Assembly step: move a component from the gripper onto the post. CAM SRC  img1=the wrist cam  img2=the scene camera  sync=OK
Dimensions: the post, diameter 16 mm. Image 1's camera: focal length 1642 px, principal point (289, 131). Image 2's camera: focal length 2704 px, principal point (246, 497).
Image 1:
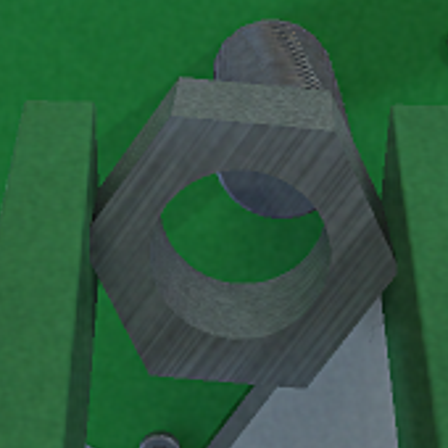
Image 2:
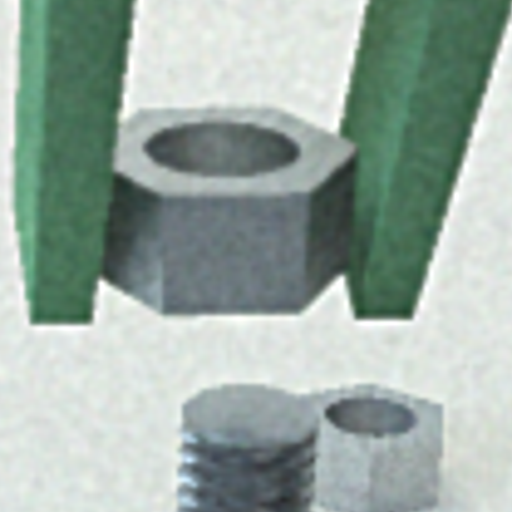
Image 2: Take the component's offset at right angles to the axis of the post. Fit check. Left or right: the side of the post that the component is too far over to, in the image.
Left
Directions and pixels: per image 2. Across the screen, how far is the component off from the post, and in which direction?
4.5 mm to the left
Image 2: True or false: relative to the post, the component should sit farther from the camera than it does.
True
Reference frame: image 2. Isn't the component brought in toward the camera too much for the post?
Yes
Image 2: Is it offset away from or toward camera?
Toward
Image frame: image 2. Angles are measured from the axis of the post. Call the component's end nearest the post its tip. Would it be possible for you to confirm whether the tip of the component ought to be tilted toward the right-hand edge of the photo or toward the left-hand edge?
It ought to be tilted toward the left-hand edge.
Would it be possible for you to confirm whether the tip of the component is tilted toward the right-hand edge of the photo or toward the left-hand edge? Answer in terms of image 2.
It is tilted toward the right-hand edge.
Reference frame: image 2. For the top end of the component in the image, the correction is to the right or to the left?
right
